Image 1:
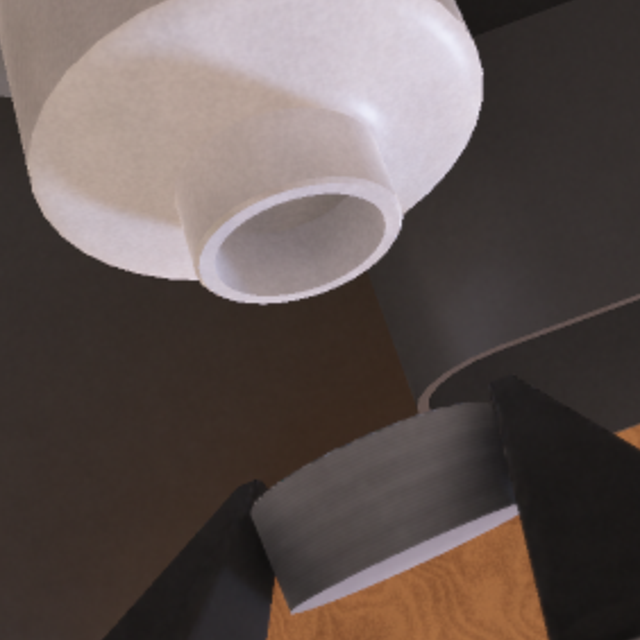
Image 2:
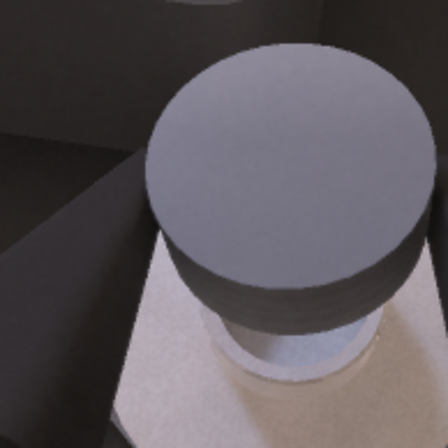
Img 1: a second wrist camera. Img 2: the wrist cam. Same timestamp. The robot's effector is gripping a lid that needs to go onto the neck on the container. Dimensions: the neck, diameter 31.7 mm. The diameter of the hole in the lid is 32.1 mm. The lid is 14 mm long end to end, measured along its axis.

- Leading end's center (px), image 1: x=373, y=460
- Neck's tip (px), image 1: x=302, y=248
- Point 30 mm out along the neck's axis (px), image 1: x=363, y=431
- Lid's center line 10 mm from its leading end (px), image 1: x=403, y=529
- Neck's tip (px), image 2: x=293, y=287
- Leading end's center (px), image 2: x=296, y=210
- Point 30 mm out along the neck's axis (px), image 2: x=295, y=222
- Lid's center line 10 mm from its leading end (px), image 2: x=292, y=171
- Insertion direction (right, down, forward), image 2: [-0.03, 0.48, 0.88]
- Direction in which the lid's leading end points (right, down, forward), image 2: [0.03, 0.58, 0.81]
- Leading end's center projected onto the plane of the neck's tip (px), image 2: x=294, y=287
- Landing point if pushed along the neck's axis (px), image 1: x=301, y=248
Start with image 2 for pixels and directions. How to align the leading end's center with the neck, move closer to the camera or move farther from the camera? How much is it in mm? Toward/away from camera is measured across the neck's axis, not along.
0.0 mm
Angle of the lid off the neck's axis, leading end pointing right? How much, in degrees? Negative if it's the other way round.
4
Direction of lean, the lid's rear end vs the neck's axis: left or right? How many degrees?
4° left
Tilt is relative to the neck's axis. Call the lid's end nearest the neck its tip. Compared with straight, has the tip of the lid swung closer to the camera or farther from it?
closer
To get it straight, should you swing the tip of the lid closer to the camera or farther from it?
farther
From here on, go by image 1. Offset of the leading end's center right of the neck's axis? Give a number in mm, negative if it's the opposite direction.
0.0
